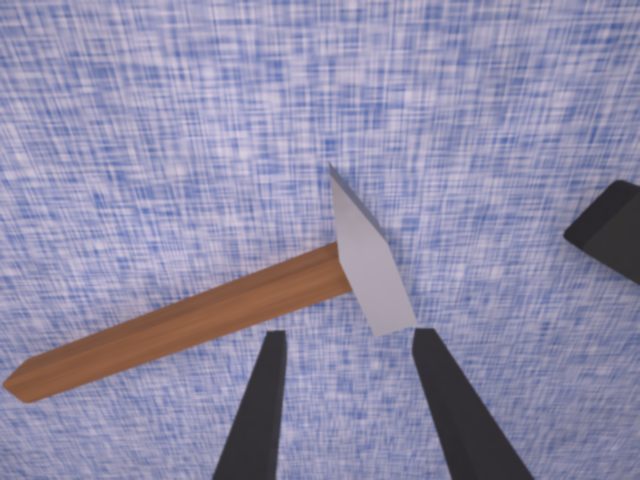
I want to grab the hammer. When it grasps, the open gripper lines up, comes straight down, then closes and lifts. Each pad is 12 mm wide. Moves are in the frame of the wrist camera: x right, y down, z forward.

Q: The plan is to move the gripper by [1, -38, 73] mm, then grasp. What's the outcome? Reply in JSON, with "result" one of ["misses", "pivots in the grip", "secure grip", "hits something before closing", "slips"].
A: {"result": "hits something before closing"}

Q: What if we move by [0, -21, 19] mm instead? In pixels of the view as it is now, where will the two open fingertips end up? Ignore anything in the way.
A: [291, 273] and [399, 271]

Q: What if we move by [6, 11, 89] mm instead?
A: [312, 313] and [382, 312]
